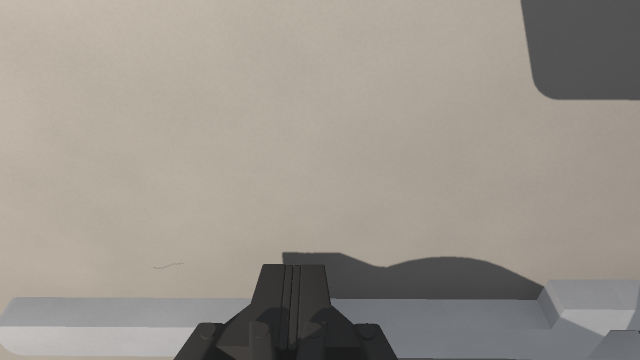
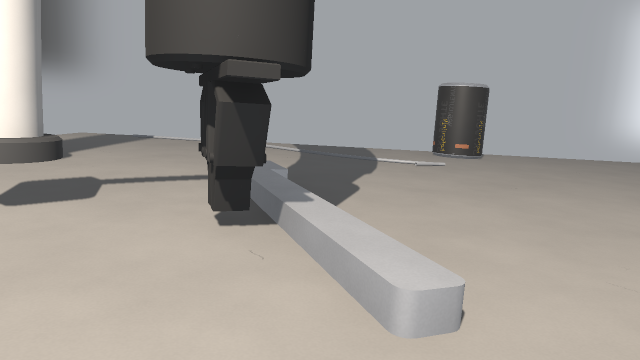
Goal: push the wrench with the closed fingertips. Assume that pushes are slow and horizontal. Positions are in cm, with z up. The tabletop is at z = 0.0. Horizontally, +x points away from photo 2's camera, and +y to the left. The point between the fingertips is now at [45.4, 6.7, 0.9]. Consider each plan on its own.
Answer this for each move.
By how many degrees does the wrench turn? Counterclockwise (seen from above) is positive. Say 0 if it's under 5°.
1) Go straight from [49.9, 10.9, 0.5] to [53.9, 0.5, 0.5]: -28
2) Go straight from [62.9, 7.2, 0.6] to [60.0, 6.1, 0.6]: 0
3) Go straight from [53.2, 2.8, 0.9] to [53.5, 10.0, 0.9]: 21
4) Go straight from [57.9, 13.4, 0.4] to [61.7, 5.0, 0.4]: -24
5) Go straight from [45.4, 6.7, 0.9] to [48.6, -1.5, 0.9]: 32
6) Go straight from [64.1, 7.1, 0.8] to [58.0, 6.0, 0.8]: 0
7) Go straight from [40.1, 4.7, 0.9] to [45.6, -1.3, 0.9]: 26
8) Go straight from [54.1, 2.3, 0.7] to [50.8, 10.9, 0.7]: 28
